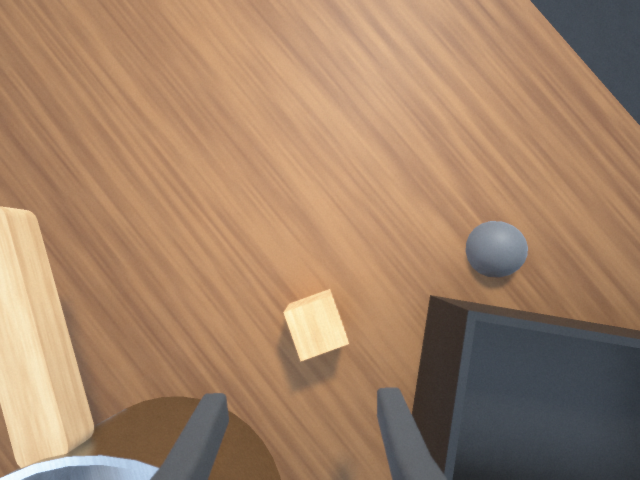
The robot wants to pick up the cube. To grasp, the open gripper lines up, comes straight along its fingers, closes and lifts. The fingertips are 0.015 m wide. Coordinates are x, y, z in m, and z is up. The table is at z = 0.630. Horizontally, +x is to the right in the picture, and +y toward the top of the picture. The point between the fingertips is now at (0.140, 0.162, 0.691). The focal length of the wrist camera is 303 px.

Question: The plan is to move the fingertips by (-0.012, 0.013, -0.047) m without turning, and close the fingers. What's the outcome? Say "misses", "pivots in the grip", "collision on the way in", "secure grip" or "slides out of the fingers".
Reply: collision on the way in
